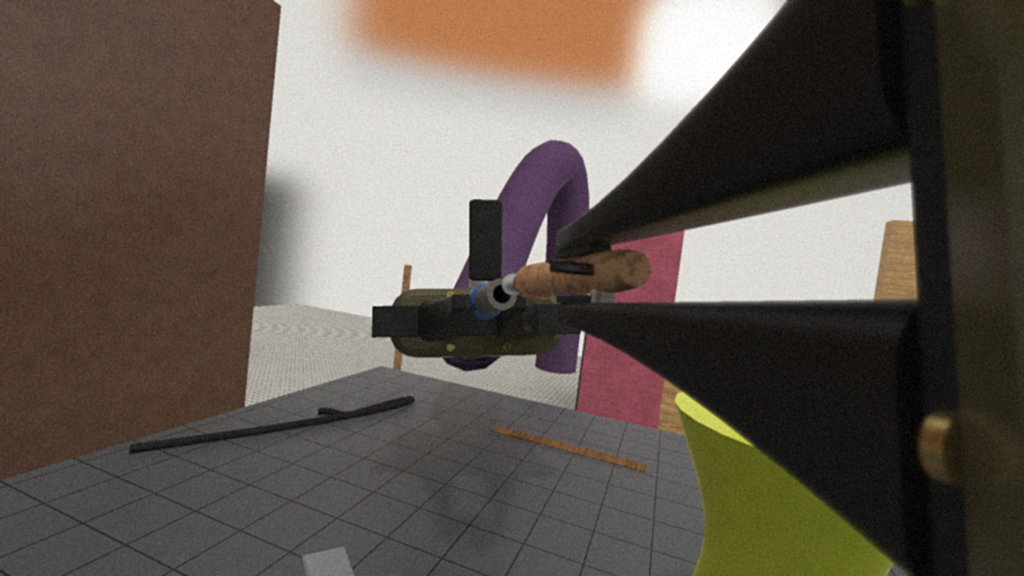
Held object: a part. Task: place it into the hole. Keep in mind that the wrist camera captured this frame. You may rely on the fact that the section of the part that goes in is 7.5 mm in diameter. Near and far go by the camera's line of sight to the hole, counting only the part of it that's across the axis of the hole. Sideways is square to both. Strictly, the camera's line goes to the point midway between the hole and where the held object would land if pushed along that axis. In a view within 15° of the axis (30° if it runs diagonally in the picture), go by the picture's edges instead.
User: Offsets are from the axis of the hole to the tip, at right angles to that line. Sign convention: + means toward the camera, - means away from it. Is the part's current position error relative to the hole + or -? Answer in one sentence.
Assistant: The error is +.

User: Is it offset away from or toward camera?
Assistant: Toward

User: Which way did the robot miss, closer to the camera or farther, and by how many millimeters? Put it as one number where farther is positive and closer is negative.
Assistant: -4.1 mm

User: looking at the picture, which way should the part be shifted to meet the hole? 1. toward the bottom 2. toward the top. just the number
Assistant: 1

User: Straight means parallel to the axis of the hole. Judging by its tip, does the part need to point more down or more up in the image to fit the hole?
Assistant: down

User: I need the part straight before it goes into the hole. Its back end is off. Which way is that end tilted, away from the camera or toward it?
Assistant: Toward the camera.
